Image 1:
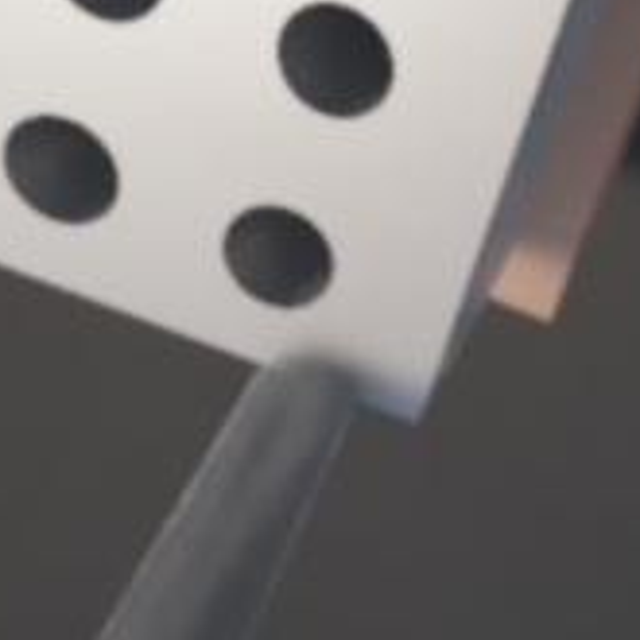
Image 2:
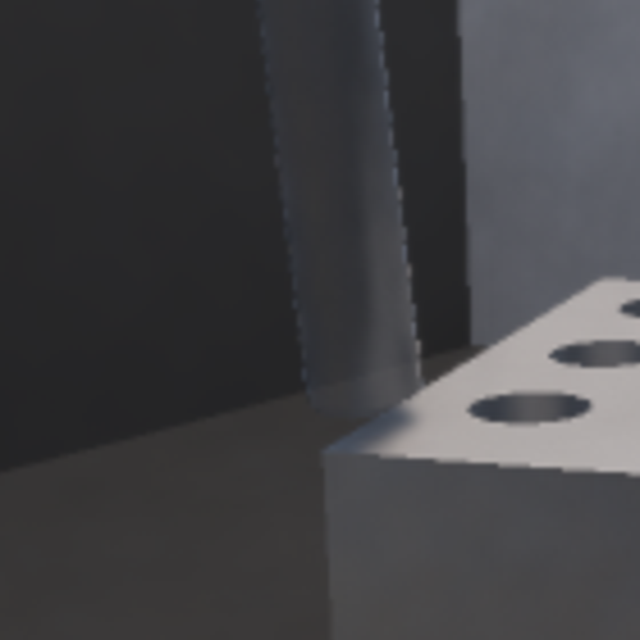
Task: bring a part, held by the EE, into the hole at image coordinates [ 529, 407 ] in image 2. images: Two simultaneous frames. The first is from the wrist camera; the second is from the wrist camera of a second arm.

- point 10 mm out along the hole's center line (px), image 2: (526, 317)
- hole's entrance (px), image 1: (278, 257)
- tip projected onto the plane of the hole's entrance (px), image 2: (367, 416)
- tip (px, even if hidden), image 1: (304, 394)
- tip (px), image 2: (366, 402)

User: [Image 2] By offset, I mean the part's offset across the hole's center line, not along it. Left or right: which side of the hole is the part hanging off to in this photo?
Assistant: left

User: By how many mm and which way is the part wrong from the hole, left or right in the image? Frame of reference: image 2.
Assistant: 17.4 mm left
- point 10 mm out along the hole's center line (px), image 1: (250, 286)
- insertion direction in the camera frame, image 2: [0.04, 1.00, 0.07]
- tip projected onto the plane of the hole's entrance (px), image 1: (308, 389)

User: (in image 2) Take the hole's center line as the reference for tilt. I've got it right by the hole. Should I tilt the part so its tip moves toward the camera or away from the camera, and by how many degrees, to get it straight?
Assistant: Tip toward the camera, 3°
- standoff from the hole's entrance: 1.6 mm

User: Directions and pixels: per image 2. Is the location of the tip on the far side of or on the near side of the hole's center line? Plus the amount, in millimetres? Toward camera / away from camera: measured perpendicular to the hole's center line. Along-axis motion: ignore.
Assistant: near side, 1.1 mm

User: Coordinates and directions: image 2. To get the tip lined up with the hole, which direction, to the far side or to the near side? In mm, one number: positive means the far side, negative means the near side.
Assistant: 1.1
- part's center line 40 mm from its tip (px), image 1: (209, 578)
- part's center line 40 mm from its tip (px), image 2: (321, 36)

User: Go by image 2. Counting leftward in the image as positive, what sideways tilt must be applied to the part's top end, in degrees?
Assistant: -4°
